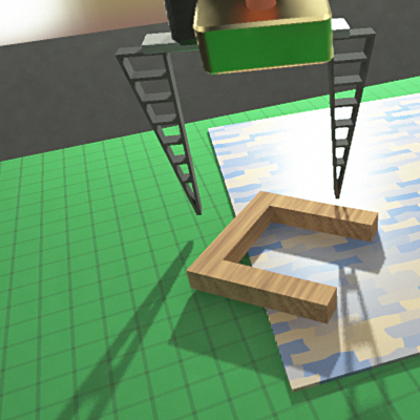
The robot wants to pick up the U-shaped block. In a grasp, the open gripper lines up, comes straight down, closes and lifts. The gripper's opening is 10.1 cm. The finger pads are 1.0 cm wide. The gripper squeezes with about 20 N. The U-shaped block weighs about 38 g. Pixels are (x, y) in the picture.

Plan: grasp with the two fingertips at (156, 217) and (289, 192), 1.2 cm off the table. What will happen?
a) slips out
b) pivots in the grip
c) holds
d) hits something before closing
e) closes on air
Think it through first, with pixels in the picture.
Way in: clear.
The fingers overlap it by 0.3 cm from their tips.
They meet a corner or a slope.
That's too steep for friction to hold.
Answer: a
